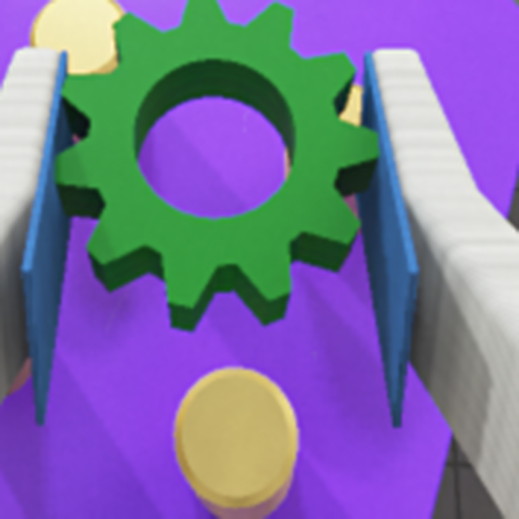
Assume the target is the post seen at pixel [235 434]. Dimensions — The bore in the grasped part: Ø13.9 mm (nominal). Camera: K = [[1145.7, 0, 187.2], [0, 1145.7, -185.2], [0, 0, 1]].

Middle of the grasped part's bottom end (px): (213, 170)
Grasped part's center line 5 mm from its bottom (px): (214, 151)
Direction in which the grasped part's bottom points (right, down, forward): [0.01, 0.59, 0.81]
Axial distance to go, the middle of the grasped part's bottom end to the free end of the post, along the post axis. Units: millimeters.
Unclear from nearly end-on: probably 26 to 42 mm. A side view would settle it.
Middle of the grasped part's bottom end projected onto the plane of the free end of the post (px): (226, 270)
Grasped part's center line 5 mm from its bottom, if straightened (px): (211, 152)
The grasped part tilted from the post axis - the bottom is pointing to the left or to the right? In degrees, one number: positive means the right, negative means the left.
-3
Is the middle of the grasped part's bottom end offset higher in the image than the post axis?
Yes
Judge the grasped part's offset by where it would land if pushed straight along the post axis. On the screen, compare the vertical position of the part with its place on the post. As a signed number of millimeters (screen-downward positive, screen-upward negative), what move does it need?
+17.1 mm
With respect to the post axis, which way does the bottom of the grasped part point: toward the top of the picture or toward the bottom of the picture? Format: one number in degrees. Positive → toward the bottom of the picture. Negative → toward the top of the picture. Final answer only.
2
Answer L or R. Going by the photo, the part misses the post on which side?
L
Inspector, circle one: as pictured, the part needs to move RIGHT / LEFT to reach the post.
Right
